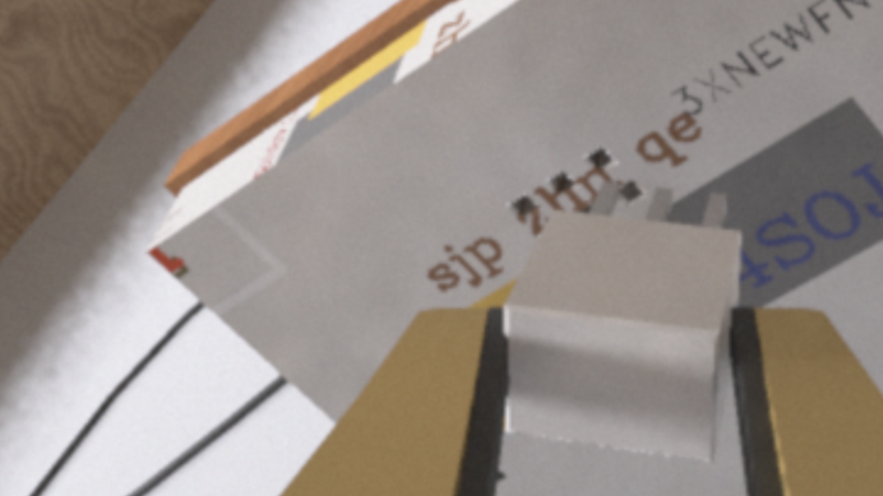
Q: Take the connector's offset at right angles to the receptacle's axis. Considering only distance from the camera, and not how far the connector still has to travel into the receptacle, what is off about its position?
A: It is too close to the camera
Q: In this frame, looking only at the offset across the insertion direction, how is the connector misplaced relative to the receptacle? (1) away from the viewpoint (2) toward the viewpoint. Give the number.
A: 2
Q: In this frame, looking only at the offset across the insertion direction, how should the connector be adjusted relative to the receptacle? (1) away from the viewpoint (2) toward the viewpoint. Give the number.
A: 1
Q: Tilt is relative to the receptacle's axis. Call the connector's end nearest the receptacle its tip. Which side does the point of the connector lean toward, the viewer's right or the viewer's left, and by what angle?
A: The viewer's right, 9°
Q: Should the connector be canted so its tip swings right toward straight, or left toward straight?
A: Left
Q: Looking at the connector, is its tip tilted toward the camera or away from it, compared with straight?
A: away
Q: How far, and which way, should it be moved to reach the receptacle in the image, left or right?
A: 9 mm left
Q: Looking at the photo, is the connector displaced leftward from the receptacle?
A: No
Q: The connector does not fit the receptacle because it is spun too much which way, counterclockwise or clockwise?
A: clockwise
